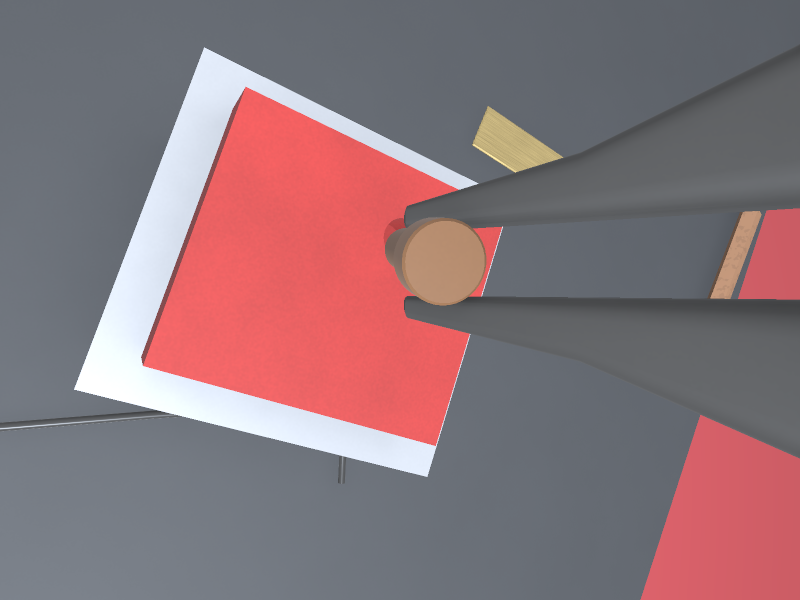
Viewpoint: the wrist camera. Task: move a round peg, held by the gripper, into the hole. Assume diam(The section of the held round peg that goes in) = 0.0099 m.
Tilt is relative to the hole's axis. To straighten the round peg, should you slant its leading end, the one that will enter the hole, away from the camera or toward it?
toward
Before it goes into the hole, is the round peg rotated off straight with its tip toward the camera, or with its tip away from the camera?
It's rotated with its tip away from the camera.
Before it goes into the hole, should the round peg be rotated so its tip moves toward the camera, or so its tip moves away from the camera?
It should be rotated so its tip moves toward the camera.
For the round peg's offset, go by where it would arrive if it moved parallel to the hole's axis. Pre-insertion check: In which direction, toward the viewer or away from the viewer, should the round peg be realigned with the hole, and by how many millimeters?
Away from the viewer, 5.0 mm
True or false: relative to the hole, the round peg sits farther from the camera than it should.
False
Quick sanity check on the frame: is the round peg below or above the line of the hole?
Below
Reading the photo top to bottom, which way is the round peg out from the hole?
Toward the bottom
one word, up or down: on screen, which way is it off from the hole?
down
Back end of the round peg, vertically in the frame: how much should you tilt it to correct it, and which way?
5°, up
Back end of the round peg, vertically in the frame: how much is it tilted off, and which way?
5°, down
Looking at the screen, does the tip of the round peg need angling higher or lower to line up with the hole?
Lower
